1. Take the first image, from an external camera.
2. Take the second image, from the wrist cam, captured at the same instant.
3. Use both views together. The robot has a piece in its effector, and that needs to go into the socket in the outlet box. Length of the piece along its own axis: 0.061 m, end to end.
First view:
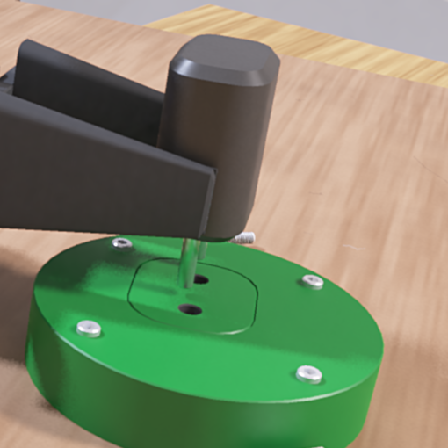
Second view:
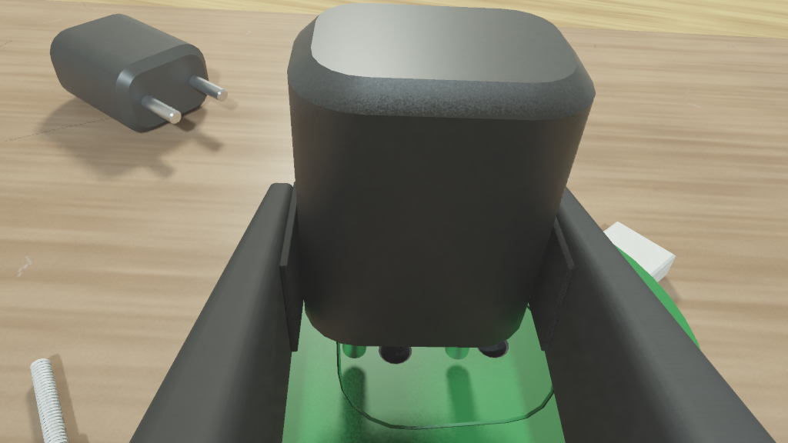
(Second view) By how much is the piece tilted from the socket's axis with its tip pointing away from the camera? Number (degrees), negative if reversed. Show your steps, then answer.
If it were straight, the piece would be seen about 37° from end-on
It's seen about 36° from end-on
Its tail end leans 37 - 36 = 1° towards the camera, so its tip points away from the camera
Answer: 1

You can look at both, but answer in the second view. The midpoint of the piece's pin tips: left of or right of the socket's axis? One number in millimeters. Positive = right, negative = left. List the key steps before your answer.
Tip at x=405, y=350, socket at x=444, y=347
Gap along the axis ≈ 2.5 mm
Pushed straight in, it lands at x=404, y=358
Its miss has a component of 37.5 px left
Scale that way ≈ 5.26 px/mm
Offset = 37.5 / 5.26 = 7.1 mm
Answer: -7.1

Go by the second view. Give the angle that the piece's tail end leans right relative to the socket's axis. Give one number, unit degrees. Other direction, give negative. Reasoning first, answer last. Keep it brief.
Tip at x=405, y=350
50 mm back along its center line: x=432, y=119
If it were straight, that would be at x=426, y=115
The difference has a component of 6.8 px right
At about 7.76 px/mm, that's 6.8 / 7.76 = 0.9 mm
Its tail end leans asin(0.9 / 50) = 1° that way, so its tip points left
Answer: 1

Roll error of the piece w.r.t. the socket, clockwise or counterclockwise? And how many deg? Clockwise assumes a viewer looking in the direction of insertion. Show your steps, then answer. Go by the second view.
Across its tip, its midline runs from x=343, y=349 to x=467, y=351
Matched to the socket, that would run from x=343, y=353 to x=466, y=347
So it's rolled about 4° clockwise
Answer: clockwise, 4°

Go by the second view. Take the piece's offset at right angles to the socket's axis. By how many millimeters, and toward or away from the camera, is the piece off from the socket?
3.9 mm toward the camera.

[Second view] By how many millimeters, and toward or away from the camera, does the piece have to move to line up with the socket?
3.9 mm away from the camera.
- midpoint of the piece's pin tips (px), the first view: x=190, y=271
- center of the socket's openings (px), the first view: x=193, y=293
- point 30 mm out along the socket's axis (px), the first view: x=213, y=188
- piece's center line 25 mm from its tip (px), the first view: x=205, y=185
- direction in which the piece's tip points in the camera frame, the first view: [-0.09, 0.90, 0.43]
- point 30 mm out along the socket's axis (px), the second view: x=462, y=231
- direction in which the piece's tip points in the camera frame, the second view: [-0.05, 0.75, 0.66]
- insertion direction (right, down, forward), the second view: [-0.04, 0.76, 0.65]
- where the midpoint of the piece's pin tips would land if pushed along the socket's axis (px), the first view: x=188, y=279
